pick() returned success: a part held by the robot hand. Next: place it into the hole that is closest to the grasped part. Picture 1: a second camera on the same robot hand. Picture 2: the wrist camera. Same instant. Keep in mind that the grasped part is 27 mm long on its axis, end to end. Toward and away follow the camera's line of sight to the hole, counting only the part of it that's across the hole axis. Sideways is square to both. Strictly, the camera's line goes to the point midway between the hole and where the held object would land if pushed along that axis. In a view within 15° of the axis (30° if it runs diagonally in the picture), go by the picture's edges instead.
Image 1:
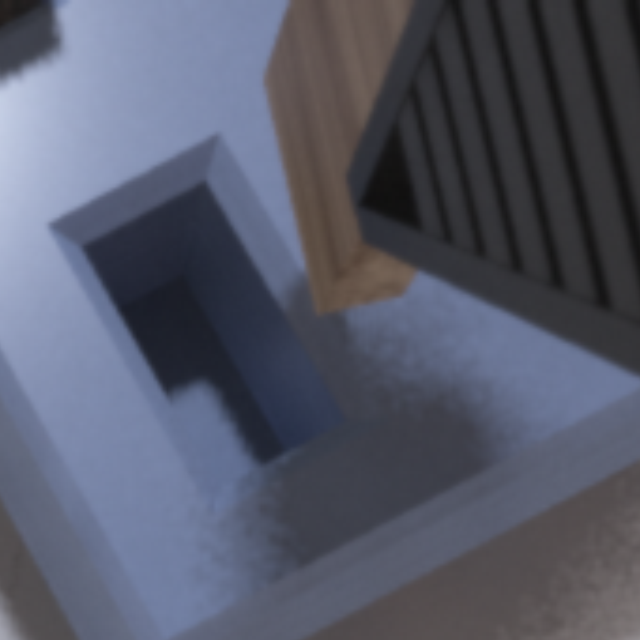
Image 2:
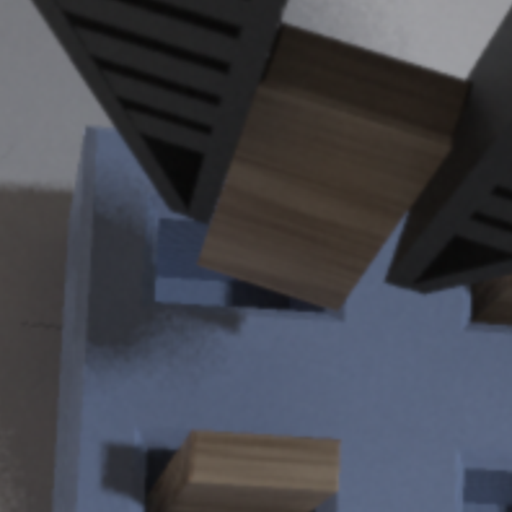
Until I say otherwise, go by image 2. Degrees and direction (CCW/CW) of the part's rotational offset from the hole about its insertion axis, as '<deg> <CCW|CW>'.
16 CW
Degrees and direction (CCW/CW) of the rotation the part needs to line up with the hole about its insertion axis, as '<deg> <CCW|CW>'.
16 CCW
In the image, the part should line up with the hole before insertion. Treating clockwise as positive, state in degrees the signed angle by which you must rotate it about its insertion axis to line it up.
-16°
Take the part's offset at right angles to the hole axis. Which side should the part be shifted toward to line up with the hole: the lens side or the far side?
the far side
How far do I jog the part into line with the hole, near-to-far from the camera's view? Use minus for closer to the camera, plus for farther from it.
+6 mm
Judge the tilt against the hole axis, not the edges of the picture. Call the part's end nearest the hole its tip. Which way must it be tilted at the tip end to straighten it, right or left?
left
